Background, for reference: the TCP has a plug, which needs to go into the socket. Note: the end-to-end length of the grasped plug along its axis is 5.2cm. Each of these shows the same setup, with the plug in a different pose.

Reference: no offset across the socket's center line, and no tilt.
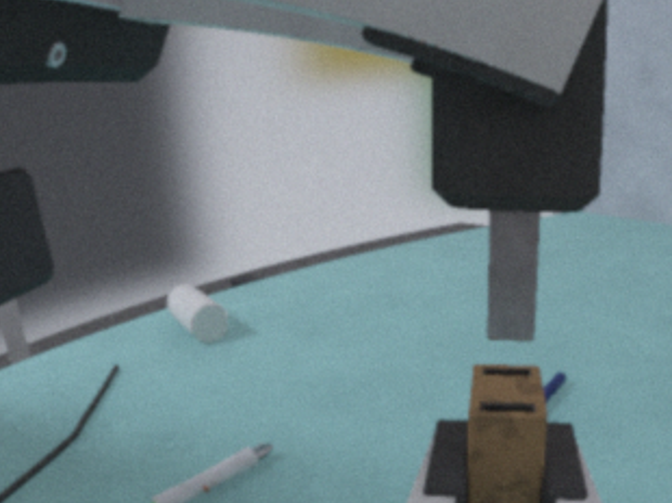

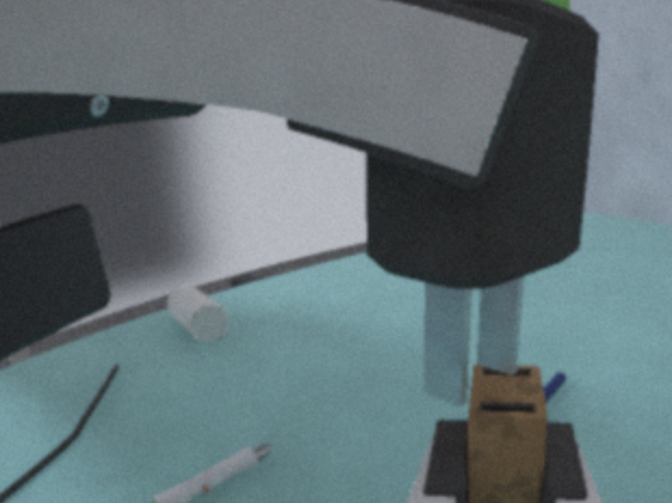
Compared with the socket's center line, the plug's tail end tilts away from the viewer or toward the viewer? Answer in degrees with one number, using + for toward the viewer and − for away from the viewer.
2
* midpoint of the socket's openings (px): x=507, y=388
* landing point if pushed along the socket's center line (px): x=471, y=396

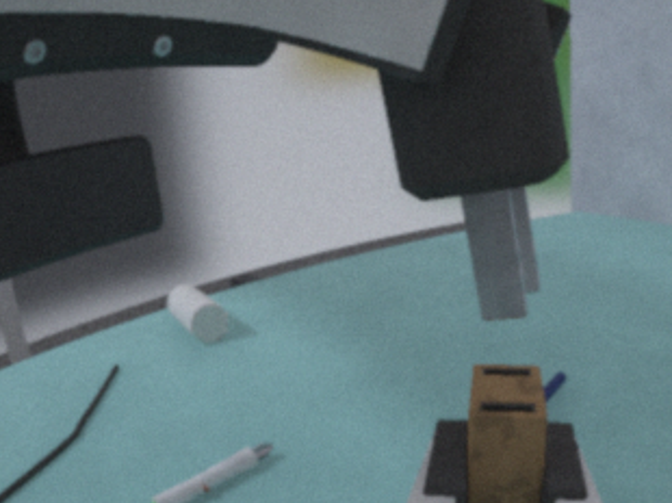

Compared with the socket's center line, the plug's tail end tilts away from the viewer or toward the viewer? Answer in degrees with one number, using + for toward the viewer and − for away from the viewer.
-1
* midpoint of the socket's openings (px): x=507, y=388
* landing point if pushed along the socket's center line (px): x=510, y=379

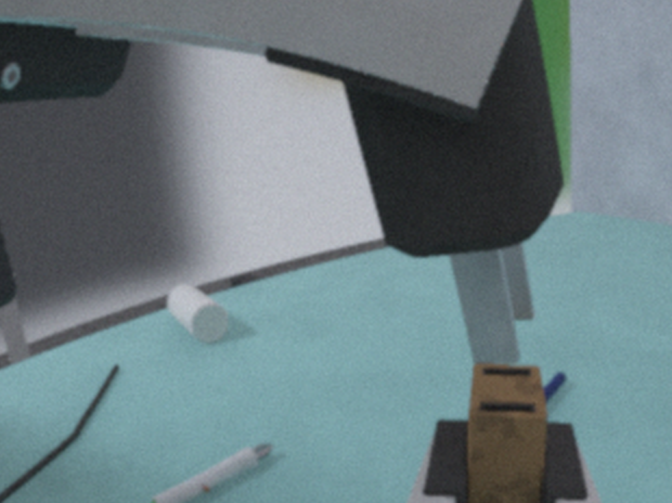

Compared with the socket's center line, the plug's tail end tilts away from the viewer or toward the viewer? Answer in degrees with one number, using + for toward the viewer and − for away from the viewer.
8
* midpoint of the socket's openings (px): x=507, y=388
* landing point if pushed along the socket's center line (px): x=504, y=388

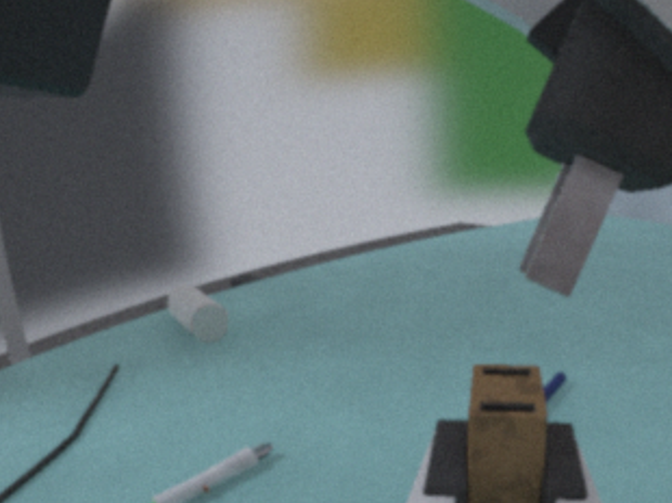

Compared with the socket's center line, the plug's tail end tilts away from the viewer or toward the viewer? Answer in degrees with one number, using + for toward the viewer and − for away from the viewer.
-10
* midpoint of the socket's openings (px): x=507, y=388
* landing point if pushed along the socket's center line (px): x=535, y=389

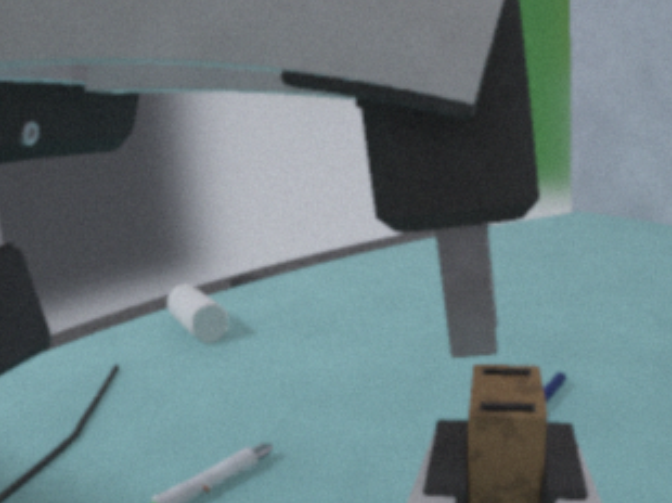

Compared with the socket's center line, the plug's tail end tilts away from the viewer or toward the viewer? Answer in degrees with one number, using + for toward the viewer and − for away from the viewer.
-3
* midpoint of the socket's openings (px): x=507, y=388
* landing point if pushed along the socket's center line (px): x=475, y=388

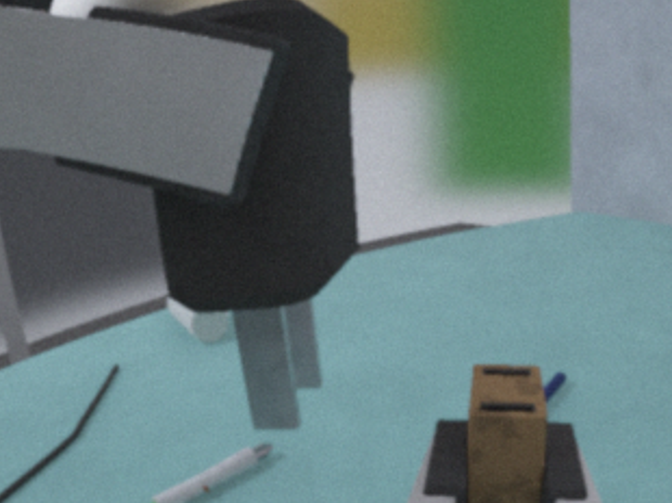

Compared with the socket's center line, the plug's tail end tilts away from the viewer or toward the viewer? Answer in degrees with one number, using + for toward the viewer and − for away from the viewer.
0
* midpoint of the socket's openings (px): x=507, y=388
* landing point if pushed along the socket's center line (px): x=291, y=413

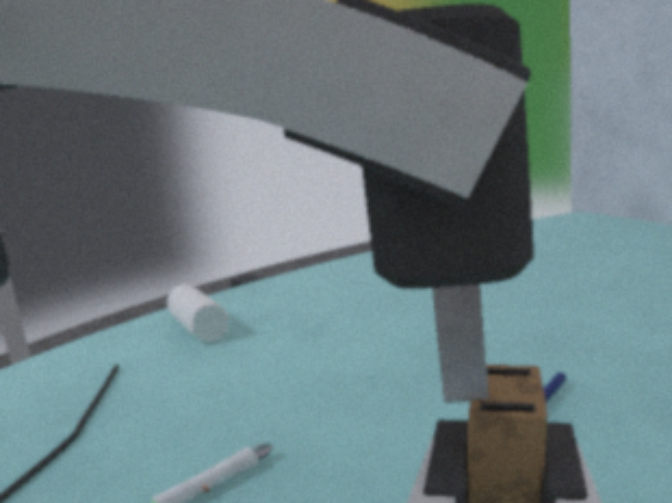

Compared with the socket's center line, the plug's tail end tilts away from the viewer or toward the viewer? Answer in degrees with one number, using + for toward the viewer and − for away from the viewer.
-1
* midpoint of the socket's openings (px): x=507, y=388
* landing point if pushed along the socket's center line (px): x=466, y=385
